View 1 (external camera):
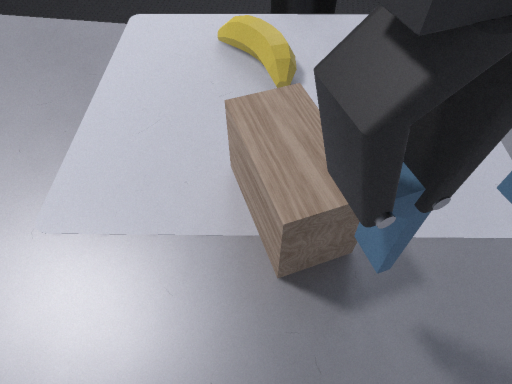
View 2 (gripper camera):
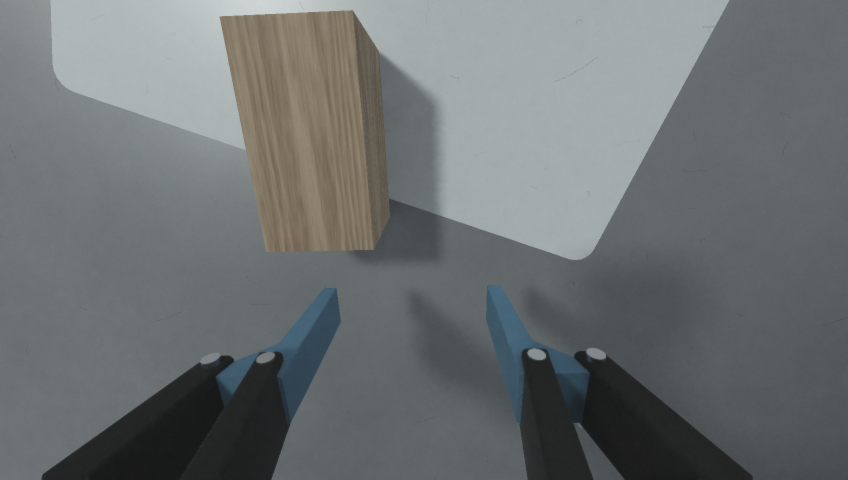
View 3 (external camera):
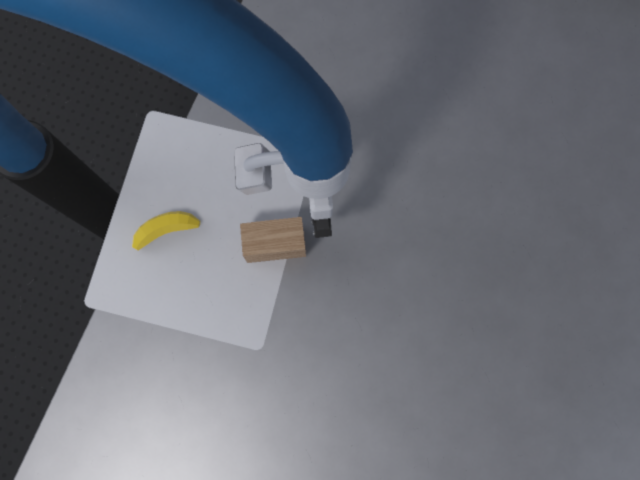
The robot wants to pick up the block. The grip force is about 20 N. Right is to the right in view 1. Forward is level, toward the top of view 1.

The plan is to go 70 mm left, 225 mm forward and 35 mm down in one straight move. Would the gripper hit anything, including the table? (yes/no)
yes
